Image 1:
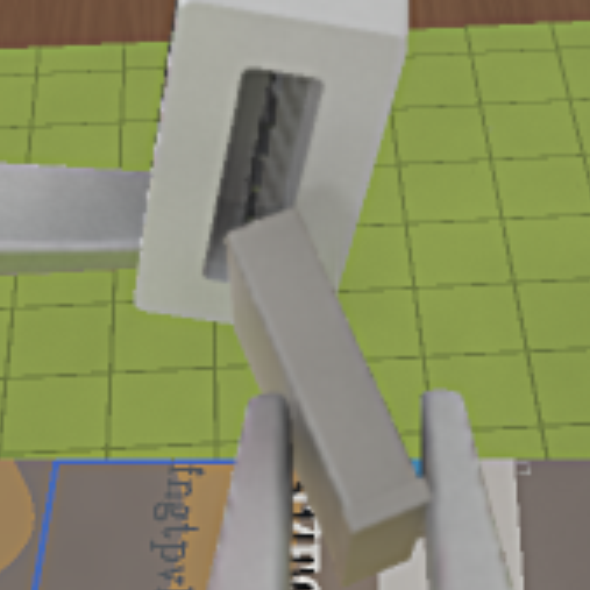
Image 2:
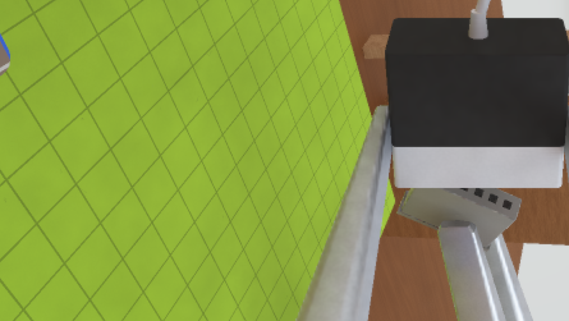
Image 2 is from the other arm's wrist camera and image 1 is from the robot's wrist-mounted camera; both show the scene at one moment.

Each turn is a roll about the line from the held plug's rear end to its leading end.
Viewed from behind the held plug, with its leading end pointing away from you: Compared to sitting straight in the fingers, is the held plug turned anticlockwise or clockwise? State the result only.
clockwise
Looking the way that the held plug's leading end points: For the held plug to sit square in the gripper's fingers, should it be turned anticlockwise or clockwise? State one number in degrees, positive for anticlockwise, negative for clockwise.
2.6
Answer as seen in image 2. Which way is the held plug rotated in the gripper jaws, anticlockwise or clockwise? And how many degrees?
anticlockwise, 2.6°
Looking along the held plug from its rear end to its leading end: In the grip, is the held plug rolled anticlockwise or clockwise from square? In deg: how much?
clockwise, 2.6°
